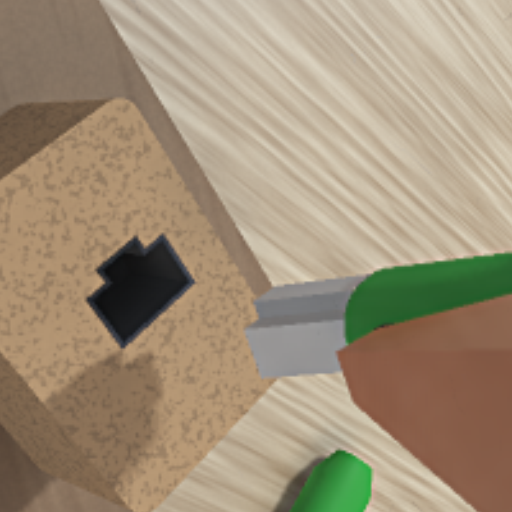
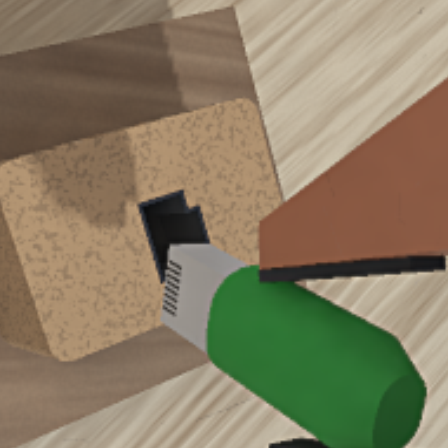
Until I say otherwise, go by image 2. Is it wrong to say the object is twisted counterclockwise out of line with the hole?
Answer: Yes

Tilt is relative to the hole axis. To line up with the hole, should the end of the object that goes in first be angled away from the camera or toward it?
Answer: away

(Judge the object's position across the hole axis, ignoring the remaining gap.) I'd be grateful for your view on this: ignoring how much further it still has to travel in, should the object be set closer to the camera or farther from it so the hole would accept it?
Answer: farther

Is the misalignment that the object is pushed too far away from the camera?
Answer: No

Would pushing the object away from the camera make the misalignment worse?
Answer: No

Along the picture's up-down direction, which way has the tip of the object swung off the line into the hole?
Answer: Upward

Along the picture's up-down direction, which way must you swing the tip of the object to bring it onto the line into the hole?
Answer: Downward

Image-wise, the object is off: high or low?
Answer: Low

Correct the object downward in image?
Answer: No

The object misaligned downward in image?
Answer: Yes
